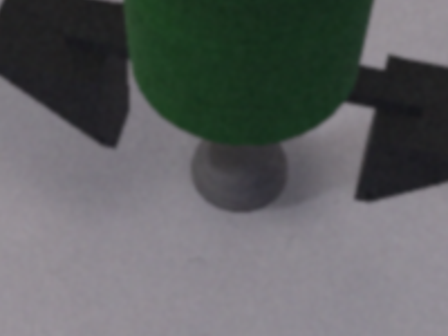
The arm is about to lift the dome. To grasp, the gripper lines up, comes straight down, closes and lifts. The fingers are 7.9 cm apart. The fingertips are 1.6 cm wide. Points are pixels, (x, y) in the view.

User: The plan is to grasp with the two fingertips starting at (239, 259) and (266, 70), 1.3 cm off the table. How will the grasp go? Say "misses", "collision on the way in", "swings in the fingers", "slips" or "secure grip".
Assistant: slips
